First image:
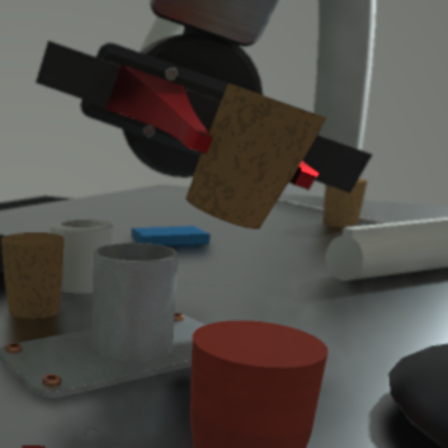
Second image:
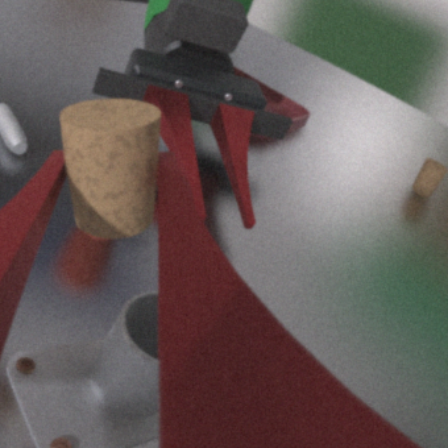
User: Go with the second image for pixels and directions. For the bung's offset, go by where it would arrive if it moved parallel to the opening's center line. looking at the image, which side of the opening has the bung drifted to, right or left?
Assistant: left
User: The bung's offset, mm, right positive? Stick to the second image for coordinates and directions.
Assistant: -25.8 mm
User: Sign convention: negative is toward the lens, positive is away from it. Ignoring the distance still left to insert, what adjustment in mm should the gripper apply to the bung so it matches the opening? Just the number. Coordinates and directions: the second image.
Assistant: -14.0
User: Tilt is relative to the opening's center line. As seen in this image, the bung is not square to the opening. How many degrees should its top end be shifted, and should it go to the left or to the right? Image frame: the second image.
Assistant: 21 degrees, to the right
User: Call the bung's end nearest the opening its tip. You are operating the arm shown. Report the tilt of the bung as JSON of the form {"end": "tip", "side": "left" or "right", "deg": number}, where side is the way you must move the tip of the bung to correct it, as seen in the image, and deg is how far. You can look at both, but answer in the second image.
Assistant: {"end": "tip", "side": "left", "deg": 21}
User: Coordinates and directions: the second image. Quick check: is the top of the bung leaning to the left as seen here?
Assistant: Yes.
